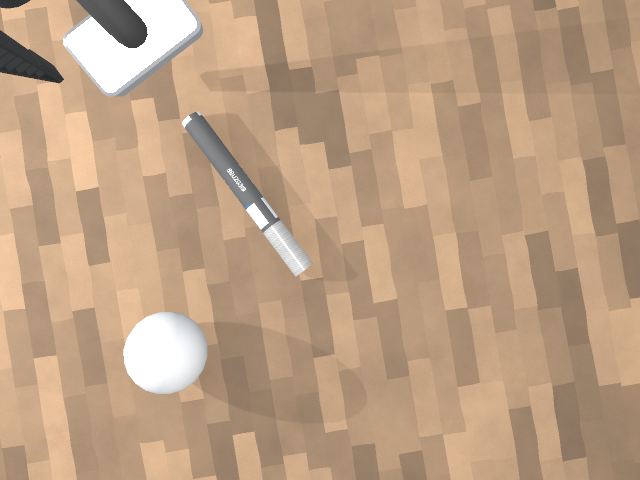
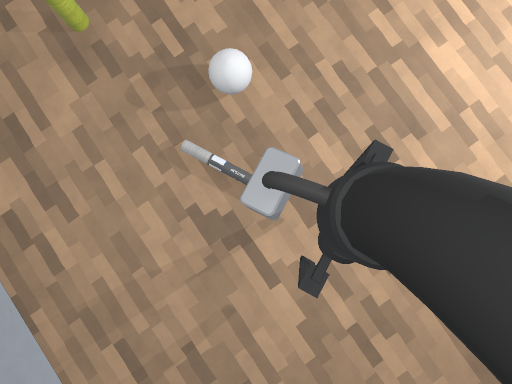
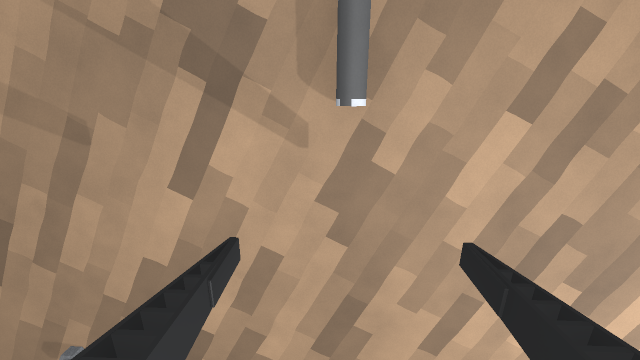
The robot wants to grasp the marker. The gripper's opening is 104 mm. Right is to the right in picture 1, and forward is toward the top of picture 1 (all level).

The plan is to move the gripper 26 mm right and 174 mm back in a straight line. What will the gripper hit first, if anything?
Nothing
